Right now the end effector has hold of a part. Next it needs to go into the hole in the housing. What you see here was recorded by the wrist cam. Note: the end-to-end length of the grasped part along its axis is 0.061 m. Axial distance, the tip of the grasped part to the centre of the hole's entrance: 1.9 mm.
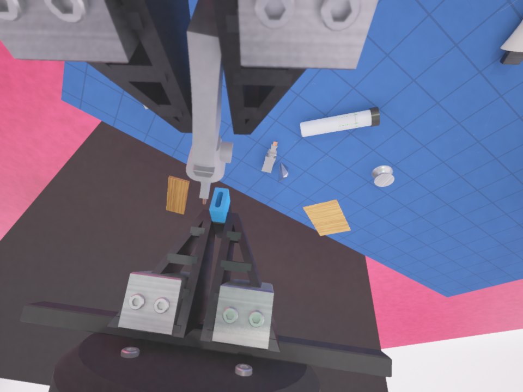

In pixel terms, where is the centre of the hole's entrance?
[219, 199]

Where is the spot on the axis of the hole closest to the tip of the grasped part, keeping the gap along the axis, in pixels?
[218, 196]

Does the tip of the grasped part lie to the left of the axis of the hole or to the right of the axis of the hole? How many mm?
Left, 5 mm

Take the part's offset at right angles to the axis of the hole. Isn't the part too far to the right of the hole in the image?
No

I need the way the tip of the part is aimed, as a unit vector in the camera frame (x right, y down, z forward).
[-0.18, 0.54, 0.82]

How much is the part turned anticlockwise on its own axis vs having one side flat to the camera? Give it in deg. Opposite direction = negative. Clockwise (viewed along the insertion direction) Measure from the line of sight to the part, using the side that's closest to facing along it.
-6.3

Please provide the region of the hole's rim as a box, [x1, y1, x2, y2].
[215, 191, 223, 207]

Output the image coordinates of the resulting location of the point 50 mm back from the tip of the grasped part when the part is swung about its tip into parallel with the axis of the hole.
[168, 63]

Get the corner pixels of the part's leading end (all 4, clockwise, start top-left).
[204, 190], [208, 190], [205, 204], [202, 204]

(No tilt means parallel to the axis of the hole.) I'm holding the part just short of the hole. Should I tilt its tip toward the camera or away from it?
Toward the camera.

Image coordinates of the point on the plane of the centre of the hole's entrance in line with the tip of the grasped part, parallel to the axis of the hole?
[206, 200]
